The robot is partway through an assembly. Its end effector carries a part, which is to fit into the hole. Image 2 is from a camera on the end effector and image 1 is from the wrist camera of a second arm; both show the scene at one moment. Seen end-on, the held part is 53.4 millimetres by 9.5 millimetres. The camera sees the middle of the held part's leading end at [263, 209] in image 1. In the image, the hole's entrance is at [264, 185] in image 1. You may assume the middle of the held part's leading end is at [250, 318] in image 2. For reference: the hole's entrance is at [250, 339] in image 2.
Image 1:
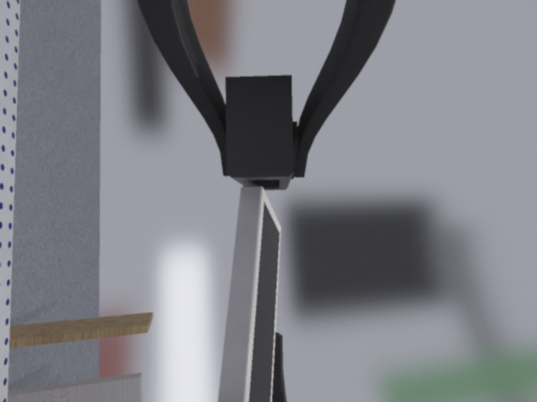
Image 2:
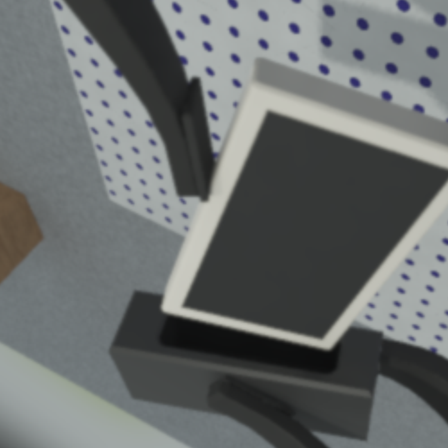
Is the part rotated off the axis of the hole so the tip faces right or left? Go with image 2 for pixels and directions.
left

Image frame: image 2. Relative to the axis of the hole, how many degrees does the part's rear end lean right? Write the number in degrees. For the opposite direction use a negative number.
+21

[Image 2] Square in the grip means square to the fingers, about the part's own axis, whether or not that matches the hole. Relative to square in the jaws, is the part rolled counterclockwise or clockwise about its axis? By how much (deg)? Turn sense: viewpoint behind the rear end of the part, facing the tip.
0°

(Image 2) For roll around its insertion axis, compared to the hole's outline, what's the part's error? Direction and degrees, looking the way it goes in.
Counterclockwise 9°

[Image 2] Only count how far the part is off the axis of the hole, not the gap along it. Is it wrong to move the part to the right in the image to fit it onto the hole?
Yes

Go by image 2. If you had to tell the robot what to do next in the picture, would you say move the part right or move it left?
I'd say move it left.
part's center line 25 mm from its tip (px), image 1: [259, 260]
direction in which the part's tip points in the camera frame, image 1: [0.07, -0.92, 0.38]
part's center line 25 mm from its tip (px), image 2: [276, 275]
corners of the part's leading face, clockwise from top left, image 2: [168, 288], [329, 326], [328, 348], [163, 310]
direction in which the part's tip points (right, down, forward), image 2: [-0.38, 0.54, 0.75]
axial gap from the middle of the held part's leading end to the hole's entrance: 11.5 mm
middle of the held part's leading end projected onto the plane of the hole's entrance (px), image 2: [253, 337]
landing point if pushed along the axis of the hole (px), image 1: [263, 185]
